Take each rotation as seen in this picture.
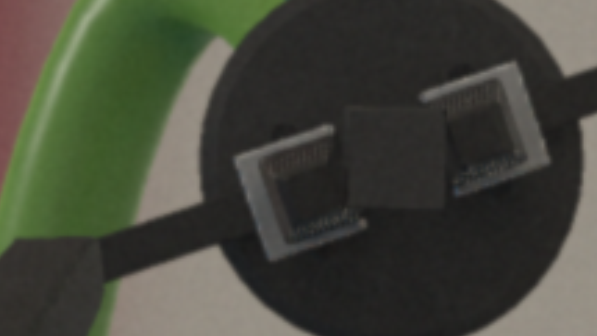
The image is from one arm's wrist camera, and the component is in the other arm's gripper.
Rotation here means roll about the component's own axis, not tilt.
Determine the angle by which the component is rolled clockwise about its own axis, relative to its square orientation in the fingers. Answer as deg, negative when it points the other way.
19.9

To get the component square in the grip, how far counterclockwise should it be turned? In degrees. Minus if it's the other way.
19.9
